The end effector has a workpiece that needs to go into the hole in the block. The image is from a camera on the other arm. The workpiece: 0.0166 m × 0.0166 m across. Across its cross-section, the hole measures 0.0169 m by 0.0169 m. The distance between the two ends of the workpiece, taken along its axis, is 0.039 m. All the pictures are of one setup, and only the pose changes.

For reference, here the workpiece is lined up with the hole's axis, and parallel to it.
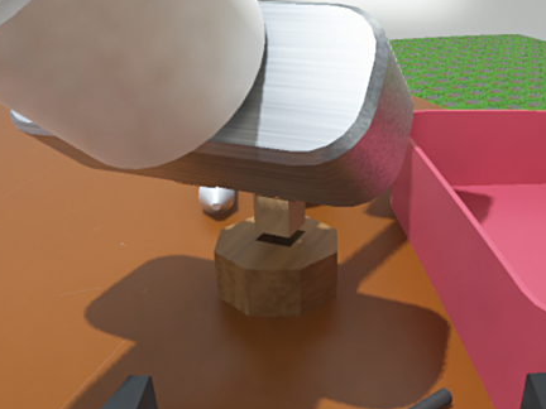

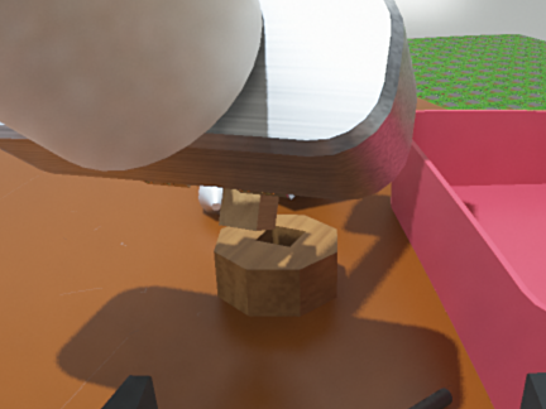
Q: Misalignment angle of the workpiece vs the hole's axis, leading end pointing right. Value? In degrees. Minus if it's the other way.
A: -8.8

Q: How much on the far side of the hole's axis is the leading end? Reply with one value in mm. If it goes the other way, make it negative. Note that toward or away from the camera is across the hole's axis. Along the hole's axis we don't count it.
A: -27

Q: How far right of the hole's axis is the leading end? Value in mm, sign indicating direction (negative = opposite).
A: -14

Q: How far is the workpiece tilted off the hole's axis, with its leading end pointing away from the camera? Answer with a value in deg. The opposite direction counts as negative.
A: -19.1

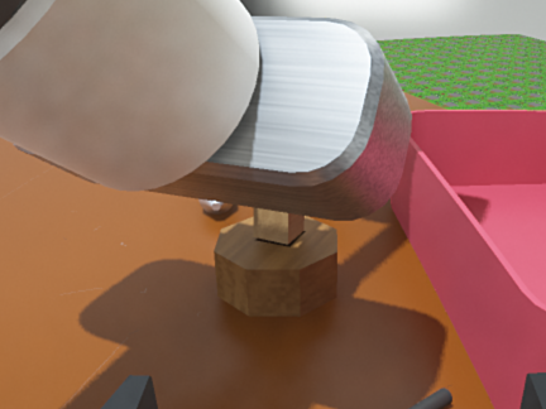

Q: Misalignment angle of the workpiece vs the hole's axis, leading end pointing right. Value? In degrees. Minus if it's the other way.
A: -2.3

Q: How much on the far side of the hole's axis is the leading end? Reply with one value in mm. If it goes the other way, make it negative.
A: -2

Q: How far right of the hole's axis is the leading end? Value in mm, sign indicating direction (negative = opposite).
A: -1

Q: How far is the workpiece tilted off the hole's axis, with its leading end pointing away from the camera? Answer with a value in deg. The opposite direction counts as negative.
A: -1.9

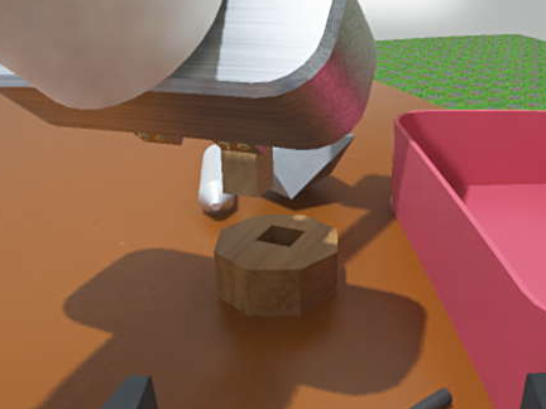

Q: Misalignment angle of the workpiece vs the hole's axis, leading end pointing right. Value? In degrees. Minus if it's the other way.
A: -0.5

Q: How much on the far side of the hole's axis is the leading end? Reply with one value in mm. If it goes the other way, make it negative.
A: +3

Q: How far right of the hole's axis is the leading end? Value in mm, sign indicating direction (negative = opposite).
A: -13

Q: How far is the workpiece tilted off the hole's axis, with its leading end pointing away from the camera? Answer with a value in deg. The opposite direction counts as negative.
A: -4.3

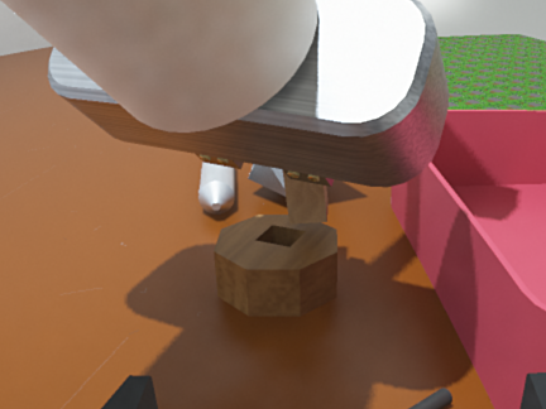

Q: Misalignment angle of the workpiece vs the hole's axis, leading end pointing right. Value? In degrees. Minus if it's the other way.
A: +5.3

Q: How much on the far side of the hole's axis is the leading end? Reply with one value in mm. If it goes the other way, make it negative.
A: +8

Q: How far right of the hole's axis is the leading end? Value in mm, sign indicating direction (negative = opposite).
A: +13

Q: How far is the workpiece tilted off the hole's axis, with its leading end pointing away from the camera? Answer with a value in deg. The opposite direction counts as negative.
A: +2.9

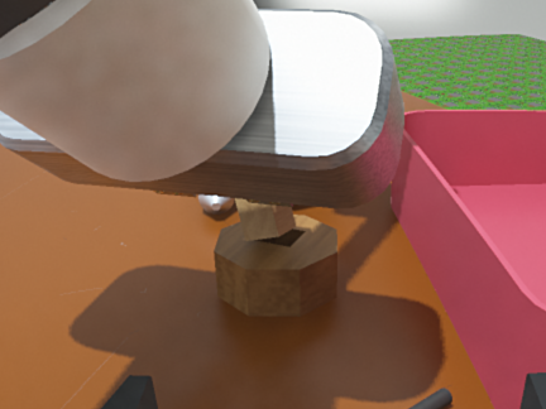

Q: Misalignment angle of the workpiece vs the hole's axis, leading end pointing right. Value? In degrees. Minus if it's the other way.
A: +11.7

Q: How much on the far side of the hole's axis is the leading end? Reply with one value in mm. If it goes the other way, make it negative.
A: -6

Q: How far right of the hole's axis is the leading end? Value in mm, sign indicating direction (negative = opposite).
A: -4

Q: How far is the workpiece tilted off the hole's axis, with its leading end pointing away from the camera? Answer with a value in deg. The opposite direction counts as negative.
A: -16.3

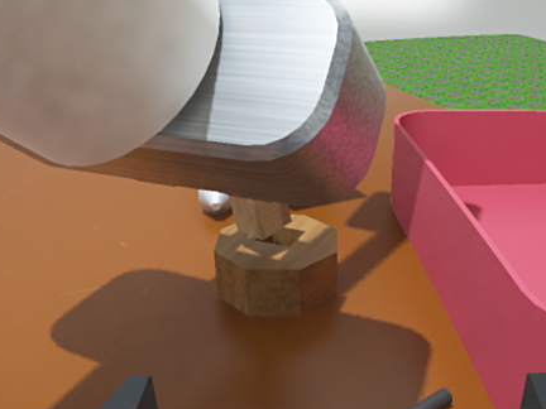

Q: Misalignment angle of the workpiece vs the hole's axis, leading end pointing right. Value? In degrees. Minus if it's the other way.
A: +9.5

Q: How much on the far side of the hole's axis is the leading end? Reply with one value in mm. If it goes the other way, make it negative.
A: -12

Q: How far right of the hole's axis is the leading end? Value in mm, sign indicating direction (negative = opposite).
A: -7

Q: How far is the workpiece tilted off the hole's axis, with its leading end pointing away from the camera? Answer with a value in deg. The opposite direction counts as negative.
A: +5.0

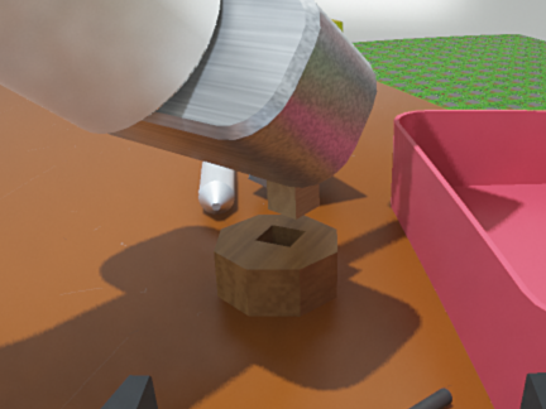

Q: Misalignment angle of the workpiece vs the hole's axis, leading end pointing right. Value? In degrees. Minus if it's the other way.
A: +0.9

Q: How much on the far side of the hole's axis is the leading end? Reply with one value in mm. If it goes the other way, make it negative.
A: +12

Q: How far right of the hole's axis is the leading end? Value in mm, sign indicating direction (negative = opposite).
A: +6

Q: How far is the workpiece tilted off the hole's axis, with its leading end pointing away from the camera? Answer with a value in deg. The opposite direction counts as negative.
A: +3.3
